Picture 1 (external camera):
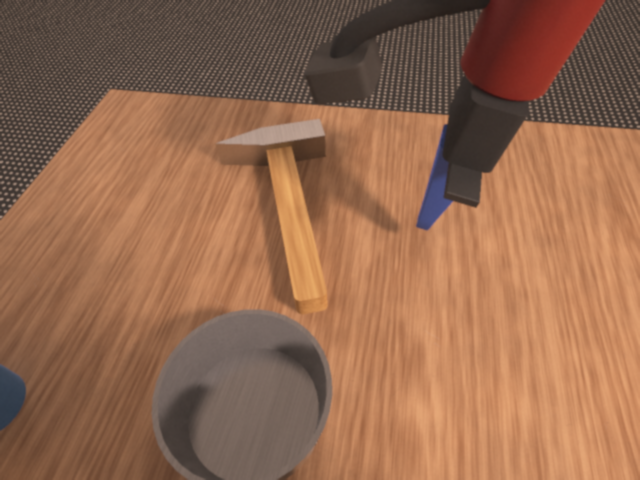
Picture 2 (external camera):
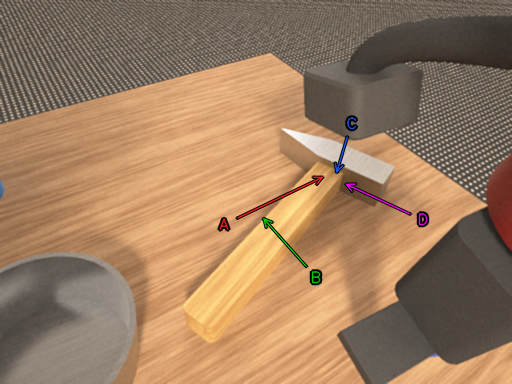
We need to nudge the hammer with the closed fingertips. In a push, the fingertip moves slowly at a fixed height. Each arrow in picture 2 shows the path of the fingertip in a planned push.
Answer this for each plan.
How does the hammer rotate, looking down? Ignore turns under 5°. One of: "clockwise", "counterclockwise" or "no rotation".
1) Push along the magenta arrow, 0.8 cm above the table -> no rotation
